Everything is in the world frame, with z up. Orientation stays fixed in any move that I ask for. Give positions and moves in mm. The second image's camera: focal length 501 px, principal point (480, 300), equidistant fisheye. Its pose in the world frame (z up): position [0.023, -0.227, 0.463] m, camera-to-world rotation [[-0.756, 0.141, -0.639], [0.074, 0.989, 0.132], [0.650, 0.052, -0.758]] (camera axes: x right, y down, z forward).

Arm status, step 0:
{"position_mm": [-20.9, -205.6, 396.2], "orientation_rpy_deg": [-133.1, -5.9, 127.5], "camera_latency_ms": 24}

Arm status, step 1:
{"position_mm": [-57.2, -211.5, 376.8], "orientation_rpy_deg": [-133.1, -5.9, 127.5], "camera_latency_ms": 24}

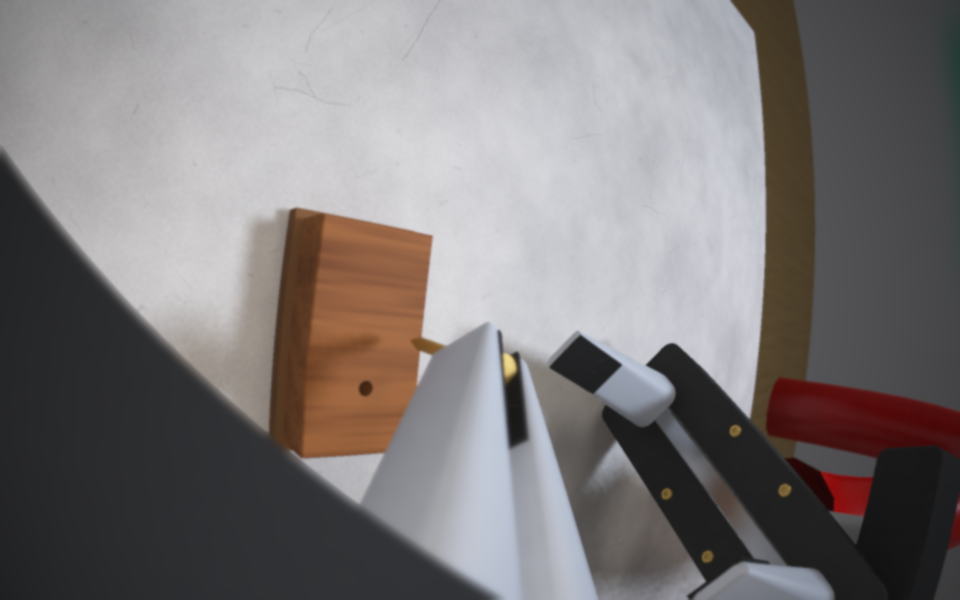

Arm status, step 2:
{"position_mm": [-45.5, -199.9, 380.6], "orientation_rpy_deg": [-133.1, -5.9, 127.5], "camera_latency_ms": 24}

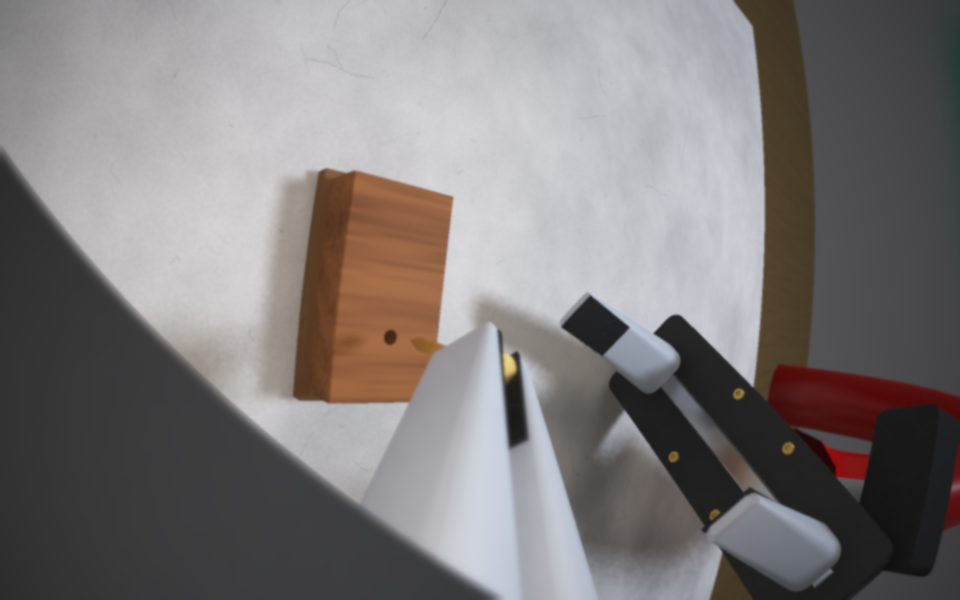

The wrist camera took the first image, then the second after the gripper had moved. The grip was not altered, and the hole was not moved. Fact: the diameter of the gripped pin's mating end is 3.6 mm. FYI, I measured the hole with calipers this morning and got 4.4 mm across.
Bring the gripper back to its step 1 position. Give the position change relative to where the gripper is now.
[-11.7, -11.6, -3.8]
